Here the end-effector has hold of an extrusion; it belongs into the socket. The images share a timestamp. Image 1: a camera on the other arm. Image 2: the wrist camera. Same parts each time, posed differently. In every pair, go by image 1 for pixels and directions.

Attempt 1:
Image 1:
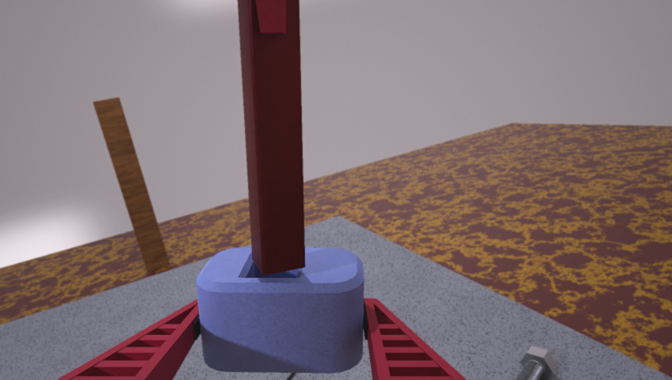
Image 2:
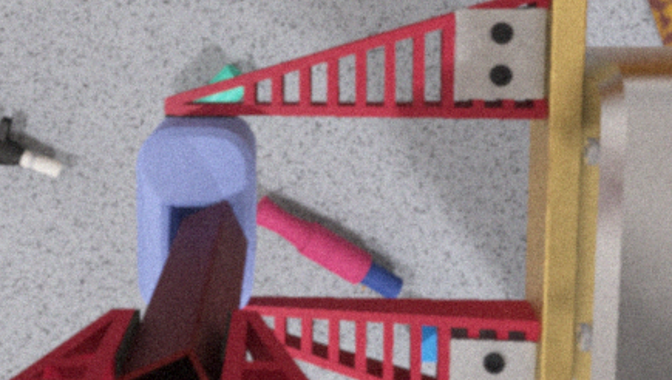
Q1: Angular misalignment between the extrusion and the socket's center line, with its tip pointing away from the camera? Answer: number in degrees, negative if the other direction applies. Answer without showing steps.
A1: 0

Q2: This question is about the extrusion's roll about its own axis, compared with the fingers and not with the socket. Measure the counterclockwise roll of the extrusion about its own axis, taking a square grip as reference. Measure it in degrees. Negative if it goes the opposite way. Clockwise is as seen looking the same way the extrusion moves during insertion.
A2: 26

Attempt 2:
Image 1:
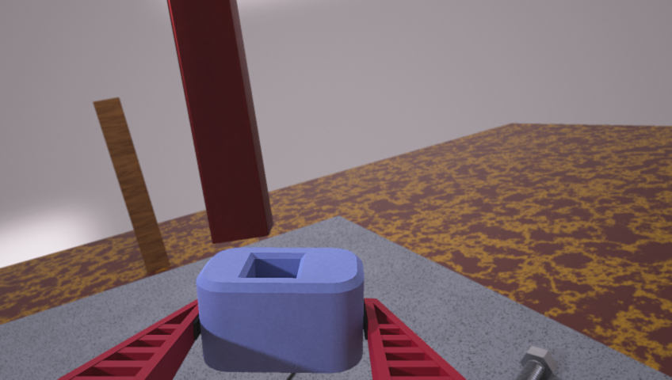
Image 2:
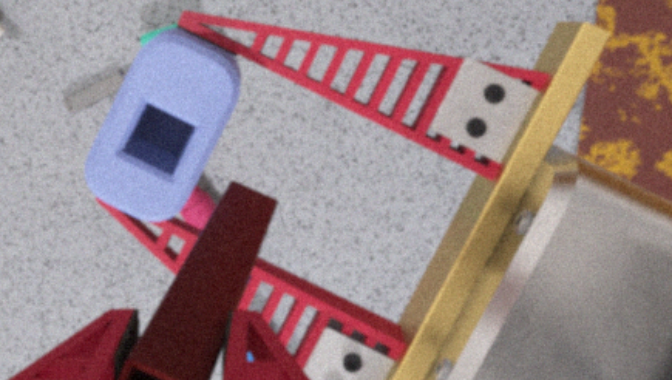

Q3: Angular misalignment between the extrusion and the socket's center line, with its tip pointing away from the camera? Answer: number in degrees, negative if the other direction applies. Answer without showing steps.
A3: -8

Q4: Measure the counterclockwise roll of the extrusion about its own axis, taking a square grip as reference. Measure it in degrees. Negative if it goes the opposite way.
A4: -22
